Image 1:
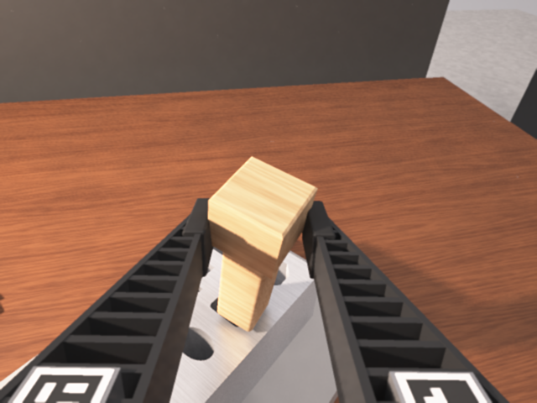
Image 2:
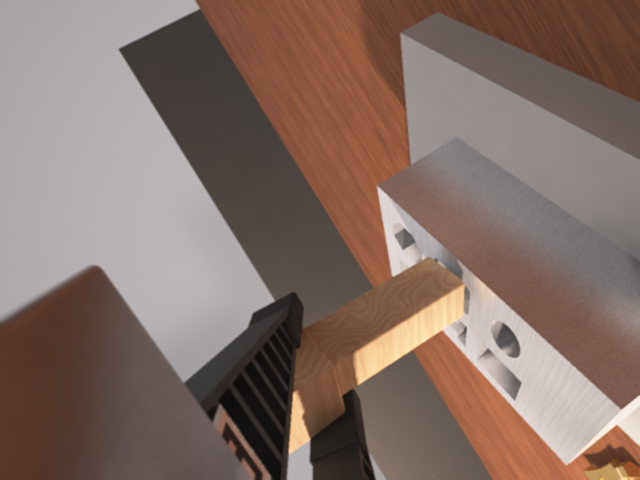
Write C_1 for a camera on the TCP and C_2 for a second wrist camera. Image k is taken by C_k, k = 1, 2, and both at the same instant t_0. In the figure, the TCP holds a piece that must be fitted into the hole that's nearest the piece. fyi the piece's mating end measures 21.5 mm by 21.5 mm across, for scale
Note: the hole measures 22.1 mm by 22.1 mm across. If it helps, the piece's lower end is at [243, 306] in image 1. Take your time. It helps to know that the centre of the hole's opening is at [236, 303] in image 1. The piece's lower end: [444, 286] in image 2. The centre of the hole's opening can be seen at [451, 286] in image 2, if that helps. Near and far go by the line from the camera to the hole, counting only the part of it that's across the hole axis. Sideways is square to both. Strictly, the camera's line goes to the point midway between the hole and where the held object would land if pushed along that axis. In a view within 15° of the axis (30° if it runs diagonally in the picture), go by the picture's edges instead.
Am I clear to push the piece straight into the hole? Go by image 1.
No. Swing the piece's rear end 6° left and 8° away from the camera, pivoting on its tip. Turn it 10° clockwise, as seen from its rear end. Move the piece 3.9 mm left and 5.2 mm away from the camera. Then guide it straight in.
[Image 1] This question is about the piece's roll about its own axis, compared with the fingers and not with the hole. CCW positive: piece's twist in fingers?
-29°
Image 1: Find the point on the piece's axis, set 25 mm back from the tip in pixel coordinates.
[248, 282]
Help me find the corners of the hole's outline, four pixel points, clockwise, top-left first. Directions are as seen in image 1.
[208, 305], [235, 281], [263, 301], [237, 328]
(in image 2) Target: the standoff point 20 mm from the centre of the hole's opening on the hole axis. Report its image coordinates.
[414, 311]
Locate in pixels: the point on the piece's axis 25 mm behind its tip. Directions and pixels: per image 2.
[397, 315]
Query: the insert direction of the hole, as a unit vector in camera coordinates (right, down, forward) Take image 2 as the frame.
[0.84, -0.52, 0.17]
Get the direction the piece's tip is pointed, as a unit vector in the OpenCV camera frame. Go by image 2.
[0.84, -0.44, 0.31]
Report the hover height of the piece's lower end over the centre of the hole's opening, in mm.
4.5
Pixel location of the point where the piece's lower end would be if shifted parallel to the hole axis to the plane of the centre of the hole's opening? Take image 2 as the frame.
[453, 280]
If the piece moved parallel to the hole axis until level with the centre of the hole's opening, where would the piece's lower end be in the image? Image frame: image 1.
[243, 311]
